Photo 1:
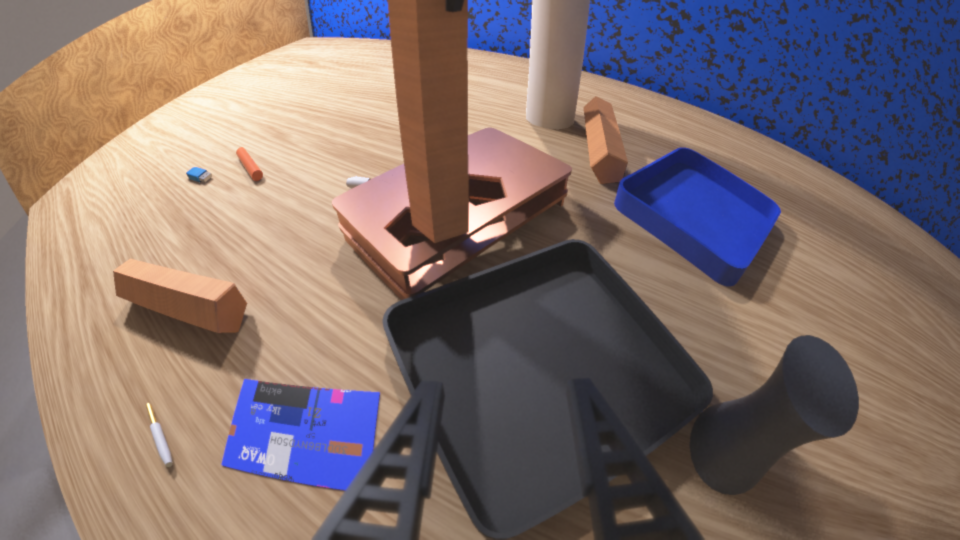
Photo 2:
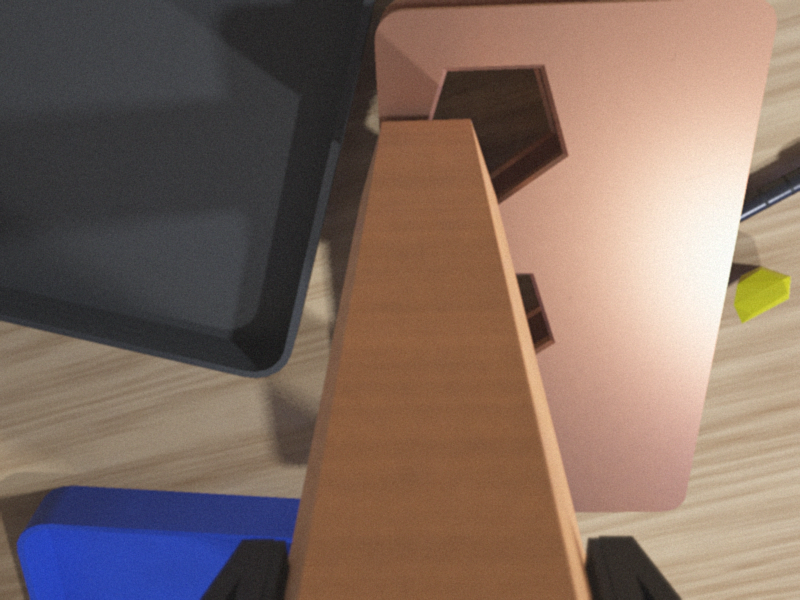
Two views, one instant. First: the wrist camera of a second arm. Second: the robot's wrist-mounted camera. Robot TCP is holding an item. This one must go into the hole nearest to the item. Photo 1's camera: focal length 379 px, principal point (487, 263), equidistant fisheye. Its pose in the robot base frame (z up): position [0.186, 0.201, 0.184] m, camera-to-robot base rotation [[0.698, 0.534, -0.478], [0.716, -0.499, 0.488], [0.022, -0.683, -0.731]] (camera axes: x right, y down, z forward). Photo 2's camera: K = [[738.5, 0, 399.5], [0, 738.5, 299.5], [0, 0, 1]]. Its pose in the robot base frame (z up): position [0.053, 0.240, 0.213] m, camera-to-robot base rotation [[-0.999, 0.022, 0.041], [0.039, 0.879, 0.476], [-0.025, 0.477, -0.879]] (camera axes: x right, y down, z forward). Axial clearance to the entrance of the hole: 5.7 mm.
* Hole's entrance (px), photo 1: (415, 224)
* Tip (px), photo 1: (442, 223)
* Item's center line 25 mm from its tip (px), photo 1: (440, 188)
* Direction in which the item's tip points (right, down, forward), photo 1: [-0.02, 0.68, 0.73]
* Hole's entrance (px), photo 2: (492, 133)
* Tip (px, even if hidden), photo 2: (427, 177)
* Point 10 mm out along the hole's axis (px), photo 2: (496, 146)
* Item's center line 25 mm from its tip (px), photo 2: (428, 216)
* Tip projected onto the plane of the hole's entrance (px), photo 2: (427, 169)
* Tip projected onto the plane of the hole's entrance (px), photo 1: (443, 231)
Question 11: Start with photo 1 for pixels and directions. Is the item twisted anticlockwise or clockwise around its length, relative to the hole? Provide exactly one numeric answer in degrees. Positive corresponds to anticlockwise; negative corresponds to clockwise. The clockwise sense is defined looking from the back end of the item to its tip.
0
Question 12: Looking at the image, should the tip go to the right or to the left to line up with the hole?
Left
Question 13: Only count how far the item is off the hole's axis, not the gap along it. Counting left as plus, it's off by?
-15.9 mm
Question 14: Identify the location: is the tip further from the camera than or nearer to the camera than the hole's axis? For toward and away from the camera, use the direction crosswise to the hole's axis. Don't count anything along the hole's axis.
Nearer
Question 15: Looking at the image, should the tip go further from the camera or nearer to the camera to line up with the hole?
Further
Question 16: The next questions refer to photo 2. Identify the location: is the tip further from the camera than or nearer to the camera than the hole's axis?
Further
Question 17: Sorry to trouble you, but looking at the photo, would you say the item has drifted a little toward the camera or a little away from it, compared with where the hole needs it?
away
